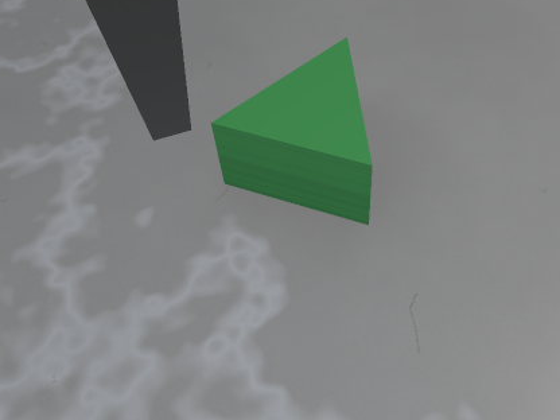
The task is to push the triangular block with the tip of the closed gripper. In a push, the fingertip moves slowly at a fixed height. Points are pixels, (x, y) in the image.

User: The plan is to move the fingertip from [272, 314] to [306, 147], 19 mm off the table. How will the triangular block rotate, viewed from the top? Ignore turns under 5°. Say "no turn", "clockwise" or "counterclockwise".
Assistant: no turn

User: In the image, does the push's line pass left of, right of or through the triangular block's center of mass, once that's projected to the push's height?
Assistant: Through it

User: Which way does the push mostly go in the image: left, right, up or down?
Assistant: up
